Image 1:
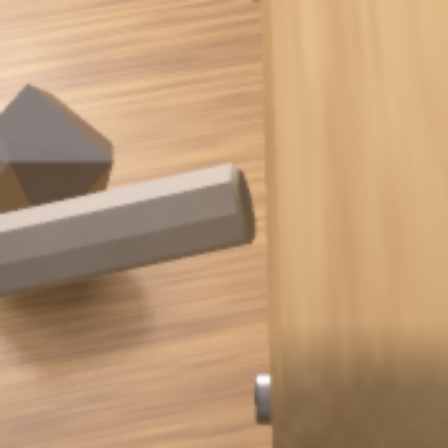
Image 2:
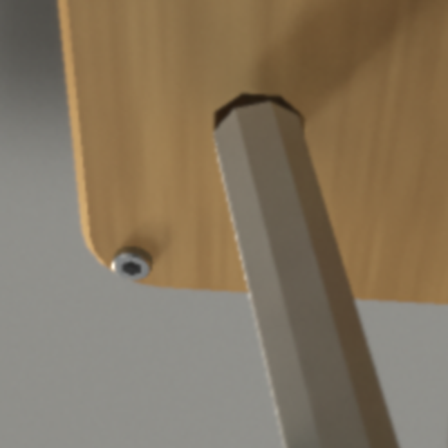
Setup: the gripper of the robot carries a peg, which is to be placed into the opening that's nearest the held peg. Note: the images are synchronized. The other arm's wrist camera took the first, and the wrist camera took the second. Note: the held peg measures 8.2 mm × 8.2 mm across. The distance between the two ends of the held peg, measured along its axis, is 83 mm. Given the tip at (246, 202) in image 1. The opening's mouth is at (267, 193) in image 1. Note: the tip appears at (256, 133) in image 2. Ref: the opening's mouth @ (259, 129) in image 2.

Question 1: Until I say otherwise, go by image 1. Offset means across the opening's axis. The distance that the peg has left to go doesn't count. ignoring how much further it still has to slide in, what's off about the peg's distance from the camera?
it's too close
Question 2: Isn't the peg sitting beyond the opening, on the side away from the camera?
No
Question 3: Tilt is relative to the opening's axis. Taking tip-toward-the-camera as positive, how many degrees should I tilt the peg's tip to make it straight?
-8 degrees
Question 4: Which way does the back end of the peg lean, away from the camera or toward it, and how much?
Away from the camera, 8 degrees.
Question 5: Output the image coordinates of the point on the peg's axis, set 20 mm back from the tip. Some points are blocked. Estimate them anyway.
(66, 241)
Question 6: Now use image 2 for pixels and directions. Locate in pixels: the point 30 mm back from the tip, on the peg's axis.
(323, 381)
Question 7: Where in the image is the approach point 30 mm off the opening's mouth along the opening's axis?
(239, 377)
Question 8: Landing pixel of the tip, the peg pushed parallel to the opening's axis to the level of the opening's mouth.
(258, 117)
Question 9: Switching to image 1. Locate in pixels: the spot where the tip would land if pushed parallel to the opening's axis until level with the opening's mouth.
(267, 201)
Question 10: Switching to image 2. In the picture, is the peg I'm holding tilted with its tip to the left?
Yes
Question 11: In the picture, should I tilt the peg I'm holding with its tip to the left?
No
